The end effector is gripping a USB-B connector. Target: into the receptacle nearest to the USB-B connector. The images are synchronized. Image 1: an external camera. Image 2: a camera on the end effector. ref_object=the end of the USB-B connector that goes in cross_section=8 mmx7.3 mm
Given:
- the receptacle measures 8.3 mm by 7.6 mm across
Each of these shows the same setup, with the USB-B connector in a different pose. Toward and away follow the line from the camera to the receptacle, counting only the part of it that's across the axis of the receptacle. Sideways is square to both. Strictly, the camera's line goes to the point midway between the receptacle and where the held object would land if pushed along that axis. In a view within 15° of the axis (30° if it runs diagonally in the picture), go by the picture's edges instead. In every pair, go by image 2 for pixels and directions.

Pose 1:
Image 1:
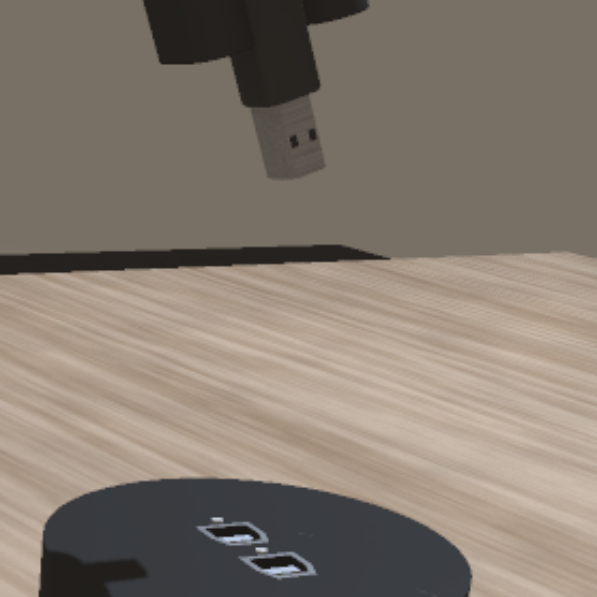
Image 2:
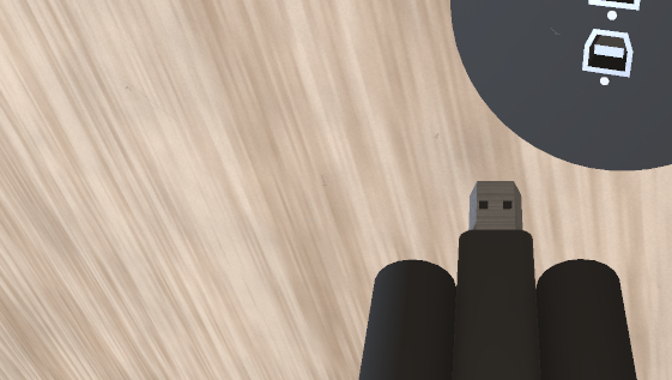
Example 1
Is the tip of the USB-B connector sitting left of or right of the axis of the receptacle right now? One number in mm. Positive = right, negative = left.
-4
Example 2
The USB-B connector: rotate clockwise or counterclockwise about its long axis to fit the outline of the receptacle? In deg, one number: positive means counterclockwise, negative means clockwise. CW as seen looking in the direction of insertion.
0
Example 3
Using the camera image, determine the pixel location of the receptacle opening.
(608, 52)
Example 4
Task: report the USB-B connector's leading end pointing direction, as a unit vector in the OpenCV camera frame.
[0.04, -0.69, 0.72]

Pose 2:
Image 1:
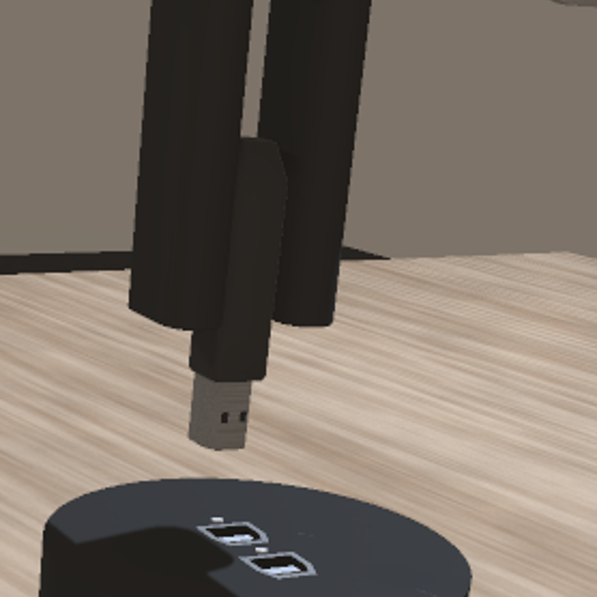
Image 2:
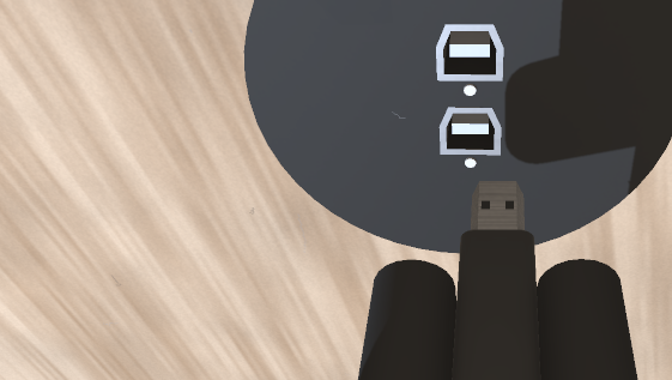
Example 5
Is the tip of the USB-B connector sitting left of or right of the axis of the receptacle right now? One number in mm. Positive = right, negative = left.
+5
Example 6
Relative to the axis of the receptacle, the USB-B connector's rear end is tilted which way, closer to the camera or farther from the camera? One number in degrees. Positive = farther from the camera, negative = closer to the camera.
0
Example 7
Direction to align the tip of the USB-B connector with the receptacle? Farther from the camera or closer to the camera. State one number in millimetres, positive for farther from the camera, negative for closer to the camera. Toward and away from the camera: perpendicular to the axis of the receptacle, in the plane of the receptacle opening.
-1
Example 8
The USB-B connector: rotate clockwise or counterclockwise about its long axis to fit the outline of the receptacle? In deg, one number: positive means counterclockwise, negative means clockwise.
-1
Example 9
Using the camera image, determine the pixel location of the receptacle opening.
(470, 131)
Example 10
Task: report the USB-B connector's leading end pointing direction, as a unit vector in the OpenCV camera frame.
[0.05, -0.69, 0.72]

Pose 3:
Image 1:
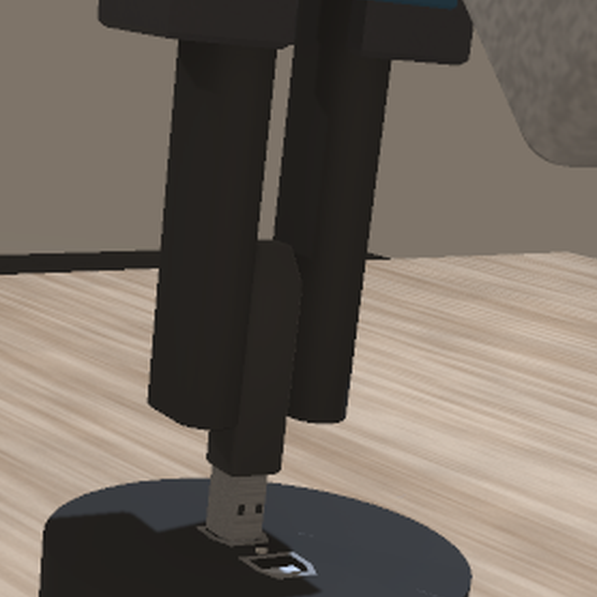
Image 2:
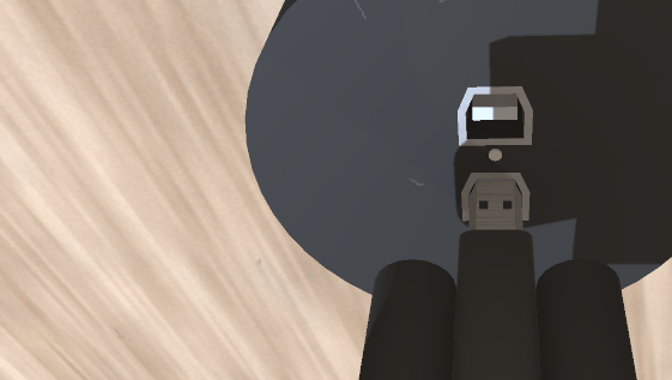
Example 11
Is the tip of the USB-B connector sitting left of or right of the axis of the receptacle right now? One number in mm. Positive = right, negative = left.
0
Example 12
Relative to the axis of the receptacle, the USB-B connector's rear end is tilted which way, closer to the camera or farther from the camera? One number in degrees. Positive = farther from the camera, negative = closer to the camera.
0
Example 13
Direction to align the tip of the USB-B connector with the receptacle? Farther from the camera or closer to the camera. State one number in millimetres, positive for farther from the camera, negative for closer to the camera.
0
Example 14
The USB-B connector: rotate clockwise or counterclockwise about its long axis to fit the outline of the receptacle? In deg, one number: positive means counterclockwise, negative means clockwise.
0
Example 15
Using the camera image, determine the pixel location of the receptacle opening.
(495, 197)
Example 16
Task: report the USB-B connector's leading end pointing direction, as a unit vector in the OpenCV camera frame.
[0.04, -0.69, 0.72]

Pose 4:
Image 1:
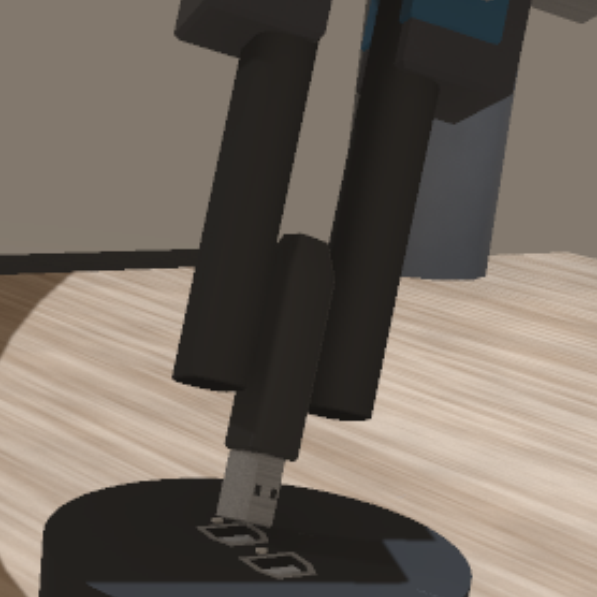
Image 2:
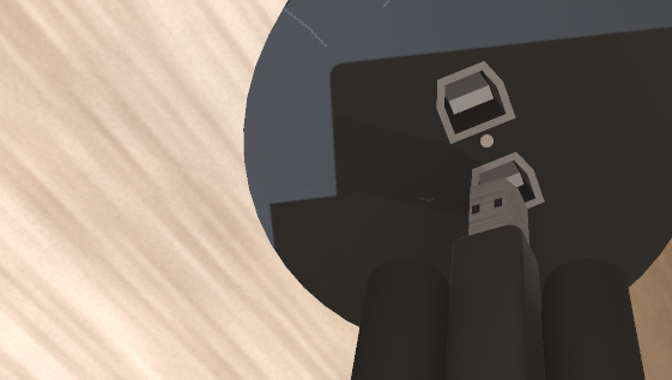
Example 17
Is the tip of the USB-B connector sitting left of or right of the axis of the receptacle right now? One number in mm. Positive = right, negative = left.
-2
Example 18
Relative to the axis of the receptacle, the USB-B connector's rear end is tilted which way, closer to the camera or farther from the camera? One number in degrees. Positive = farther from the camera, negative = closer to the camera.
+13
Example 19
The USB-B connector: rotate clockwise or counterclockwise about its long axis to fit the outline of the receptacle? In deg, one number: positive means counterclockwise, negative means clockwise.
-3
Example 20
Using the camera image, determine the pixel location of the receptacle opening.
(504, 187)
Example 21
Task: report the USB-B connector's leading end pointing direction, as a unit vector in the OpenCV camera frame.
[0.04, -0.69, 0.72]
